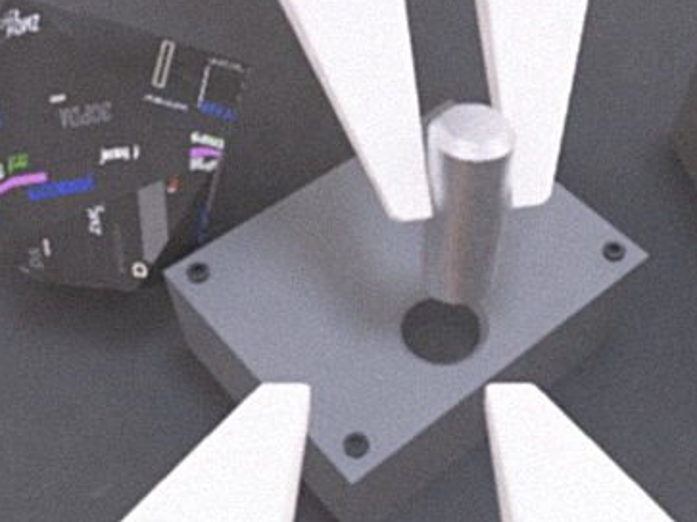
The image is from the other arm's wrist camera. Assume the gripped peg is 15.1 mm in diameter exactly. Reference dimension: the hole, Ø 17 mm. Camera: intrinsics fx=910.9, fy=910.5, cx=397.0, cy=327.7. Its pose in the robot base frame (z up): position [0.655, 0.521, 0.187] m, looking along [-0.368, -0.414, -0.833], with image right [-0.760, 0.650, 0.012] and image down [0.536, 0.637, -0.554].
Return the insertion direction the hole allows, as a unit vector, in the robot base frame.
[0.00, 0.00, -1.00]

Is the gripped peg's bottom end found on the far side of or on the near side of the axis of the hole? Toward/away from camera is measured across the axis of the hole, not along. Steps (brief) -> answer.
Leading end at (456, 283), hole at (441, 325)
Gap along the axis ≈ 10.6 mm
Pushed straight in, it lands at (452, 313)
Its miss has a component of 12.6 px to the far side
Scale that way ≈ 3.95 px/mm
Offset = 12.6 / 3.95 = 3.2 mm
Answer: Far side

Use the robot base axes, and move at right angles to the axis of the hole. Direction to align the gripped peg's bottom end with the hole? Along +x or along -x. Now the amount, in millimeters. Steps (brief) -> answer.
Move right ≈ -2.1 mm, along [-0.68, 0.73, 0.00]
Move to the far side ≈ -3.2 mm, along [-0.73, -0.68, 0.00]
x: -2.1 × -0.68 + -3.2 × -0.73 = 3.8 mm
Answer: +x, 3.8 mm

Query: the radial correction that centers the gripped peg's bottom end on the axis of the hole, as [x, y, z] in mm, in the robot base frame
[3.8, 0.6, 0.0]

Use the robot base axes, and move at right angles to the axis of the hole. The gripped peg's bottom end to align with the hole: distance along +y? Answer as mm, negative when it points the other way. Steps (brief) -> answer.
Move right ≈ -2.1 mm, along [-0.68, 0.73, 0.00]
Move to the far side ≈ -3.2 mm, along [-0.73, -0.68, 0.00]
y: -2.1 × 0.73 + -3.2 × -0.68 = 0.6 mm
Answer: +0.6

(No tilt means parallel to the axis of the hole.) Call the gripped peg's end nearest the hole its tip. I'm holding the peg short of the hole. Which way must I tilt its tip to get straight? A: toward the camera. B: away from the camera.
B

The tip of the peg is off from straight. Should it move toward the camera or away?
away

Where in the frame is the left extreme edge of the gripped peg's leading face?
(428, 281)

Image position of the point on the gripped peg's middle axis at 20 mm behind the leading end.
(464, 206)

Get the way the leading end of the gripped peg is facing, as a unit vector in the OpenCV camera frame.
[-0.03, 0.67, 0.74]

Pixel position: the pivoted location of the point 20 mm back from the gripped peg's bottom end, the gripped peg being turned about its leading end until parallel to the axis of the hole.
(463, 218)

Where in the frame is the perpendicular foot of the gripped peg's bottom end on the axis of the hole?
(444, 295)
